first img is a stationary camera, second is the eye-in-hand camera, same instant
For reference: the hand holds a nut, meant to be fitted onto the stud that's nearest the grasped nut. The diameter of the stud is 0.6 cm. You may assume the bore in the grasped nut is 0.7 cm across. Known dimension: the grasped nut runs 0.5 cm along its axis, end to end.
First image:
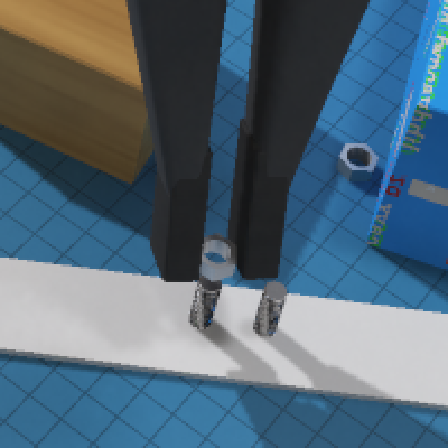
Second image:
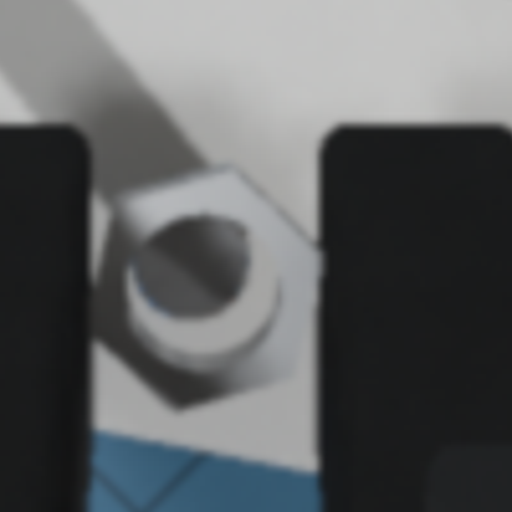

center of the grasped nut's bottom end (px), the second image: (203, 278)
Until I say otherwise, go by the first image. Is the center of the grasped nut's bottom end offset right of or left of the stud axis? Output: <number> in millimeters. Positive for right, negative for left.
-0.5
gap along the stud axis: 7.9 mm
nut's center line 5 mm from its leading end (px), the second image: (203, 291)
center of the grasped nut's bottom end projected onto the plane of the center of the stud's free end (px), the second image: (202, 258)
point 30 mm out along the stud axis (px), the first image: (231, 206)
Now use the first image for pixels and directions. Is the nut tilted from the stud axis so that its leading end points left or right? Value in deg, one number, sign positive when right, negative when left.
0
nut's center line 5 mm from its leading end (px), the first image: (216, 251)
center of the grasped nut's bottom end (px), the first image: (213, 263)
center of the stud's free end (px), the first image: (210, 282)
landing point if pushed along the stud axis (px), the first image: (208, 283)
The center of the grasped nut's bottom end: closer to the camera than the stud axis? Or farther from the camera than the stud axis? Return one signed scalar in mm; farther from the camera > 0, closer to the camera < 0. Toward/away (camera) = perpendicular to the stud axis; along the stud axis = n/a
-0.4
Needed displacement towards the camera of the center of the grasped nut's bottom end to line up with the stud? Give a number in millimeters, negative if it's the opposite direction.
-0.4
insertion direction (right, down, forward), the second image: [0.00, -0.01, 1.00]
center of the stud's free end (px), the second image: (190, 262)
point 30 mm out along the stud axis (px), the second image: (187, 354)
